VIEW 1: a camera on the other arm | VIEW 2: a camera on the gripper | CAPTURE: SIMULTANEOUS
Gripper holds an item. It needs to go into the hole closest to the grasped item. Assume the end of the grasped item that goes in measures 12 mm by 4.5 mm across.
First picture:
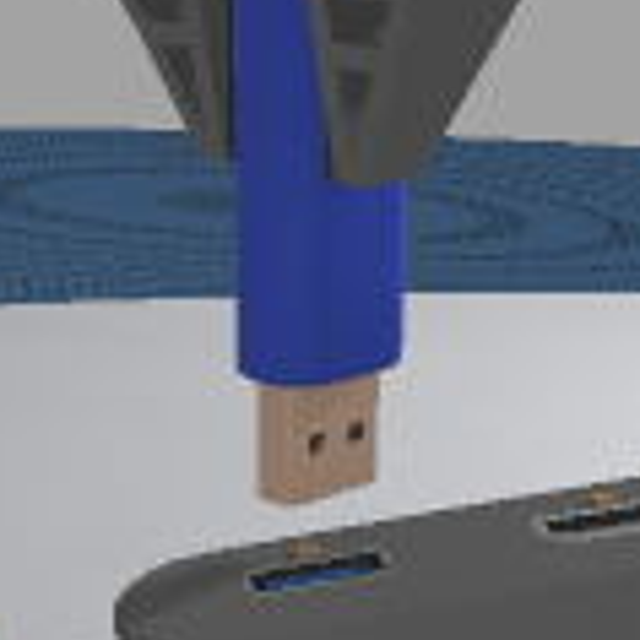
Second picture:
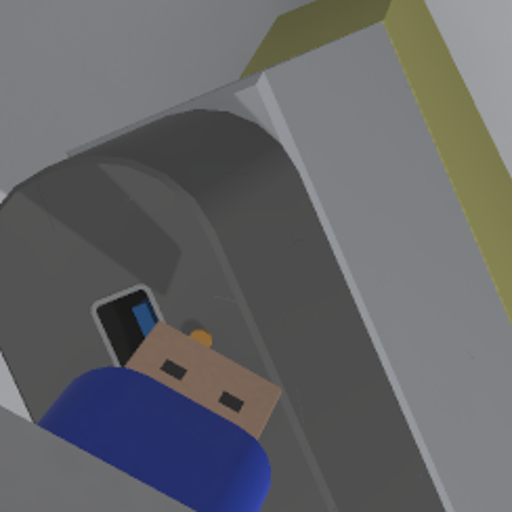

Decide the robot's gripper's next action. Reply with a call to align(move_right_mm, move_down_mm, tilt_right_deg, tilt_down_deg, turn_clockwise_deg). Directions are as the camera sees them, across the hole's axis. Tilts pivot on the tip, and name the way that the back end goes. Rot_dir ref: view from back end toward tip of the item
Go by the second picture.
align(-7.5, 0.7, -3, -7, 34)
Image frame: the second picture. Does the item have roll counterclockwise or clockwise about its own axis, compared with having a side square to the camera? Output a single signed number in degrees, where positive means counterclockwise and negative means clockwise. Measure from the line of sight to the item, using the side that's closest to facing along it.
-1
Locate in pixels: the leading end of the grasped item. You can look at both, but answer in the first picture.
(316, 489)
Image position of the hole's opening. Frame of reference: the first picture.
(318, 572)
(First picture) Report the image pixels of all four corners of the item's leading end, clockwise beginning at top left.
(255, 497), (342, 470), (377, 482), (290, 510)
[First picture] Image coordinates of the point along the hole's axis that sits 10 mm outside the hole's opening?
(305, 470)
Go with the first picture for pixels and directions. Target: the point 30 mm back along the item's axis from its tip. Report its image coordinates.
(321, 174)
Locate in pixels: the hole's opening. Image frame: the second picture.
(147, 360)
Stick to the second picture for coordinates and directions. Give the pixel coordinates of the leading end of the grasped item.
(209, 373)
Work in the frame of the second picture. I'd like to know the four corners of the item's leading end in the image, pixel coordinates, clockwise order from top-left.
(159, 318), (284, 388), (257, 428), (133, 359)
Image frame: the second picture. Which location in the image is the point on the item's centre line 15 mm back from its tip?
(150, 469)
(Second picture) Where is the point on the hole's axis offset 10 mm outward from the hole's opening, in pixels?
(98, 402)
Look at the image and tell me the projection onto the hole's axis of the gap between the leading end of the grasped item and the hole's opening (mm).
5 mm
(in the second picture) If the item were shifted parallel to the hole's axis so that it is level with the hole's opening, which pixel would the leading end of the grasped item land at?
(230, 353)
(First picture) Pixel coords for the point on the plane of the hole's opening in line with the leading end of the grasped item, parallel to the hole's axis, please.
(323, 540)
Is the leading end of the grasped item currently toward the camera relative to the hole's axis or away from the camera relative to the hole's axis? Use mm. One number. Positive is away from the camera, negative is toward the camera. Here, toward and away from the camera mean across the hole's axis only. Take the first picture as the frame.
7
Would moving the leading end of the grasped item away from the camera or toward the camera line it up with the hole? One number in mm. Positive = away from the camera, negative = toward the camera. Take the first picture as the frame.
-7
